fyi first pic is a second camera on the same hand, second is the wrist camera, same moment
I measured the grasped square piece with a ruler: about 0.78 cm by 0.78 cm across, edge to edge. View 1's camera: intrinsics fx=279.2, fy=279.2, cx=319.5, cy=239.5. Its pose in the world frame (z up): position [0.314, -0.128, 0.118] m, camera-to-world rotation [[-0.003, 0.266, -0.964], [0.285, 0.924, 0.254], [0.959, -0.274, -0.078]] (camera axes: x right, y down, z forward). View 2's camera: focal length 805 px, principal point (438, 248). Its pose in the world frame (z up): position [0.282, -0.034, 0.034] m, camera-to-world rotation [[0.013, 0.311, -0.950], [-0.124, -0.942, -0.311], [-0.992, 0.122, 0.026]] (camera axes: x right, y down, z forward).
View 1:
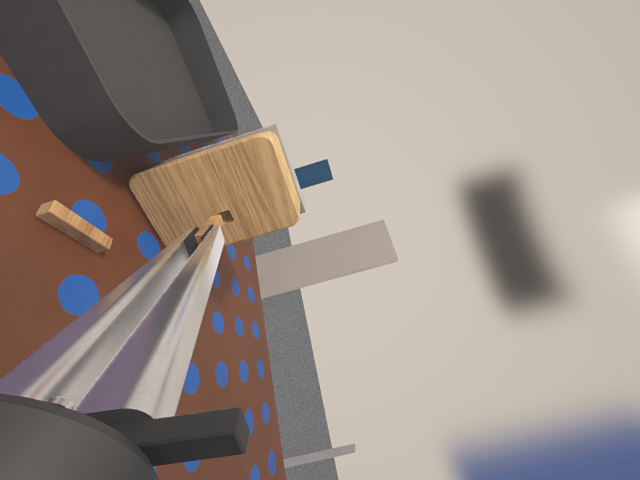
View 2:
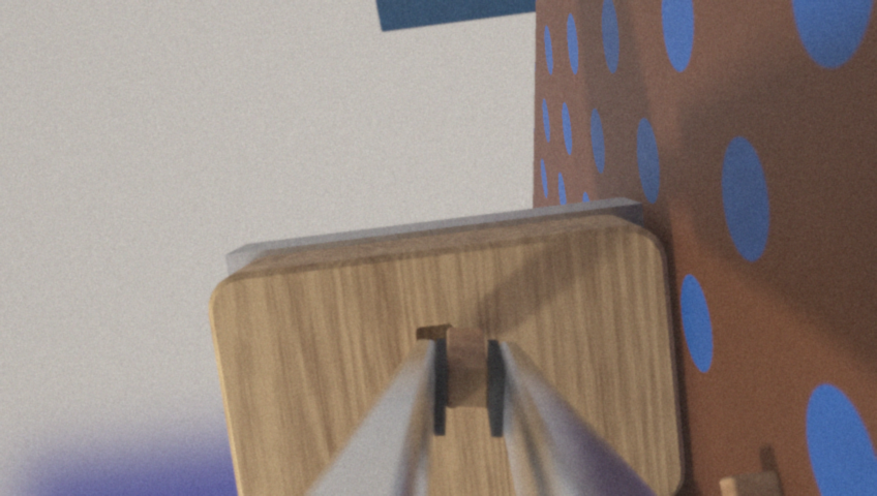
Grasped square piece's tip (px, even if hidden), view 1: (217, 220)
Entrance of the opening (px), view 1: (226, 217)
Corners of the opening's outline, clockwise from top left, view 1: (217, 213), (229, 209), (234, 220), (222, 224)
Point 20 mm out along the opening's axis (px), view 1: (218, 228)
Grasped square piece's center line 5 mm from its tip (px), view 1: (215, 222)
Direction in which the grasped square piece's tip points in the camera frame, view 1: [-0.05, -0.43, 0.90]
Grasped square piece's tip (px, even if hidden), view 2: (464, 344)
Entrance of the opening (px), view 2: (437, 344)
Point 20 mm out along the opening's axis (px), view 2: (435, 368)
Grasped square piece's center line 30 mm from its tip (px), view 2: (467, 383)
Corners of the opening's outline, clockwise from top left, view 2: (415, 327), (454, 323), (458, 360), (420, 365)
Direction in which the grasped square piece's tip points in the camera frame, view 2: [0.02, -0.13, 0.99]
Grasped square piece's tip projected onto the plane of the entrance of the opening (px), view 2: (464, 341)
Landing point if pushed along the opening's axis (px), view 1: (217, 219)
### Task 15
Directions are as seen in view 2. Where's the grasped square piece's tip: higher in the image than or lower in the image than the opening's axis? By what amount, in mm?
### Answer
Higher, 1 mm
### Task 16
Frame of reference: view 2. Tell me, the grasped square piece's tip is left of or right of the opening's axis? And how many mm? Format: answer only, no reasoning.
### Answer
Right, 6 mm
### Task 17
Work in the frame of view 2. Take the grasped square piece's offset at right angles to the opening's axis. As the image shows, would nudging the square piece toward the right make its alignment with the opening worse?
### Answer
Yes
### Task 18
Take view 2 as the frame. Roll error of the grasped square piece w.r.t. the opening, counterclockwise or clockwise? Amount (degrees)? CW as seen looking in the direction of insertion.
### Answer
Clockwise, 8°
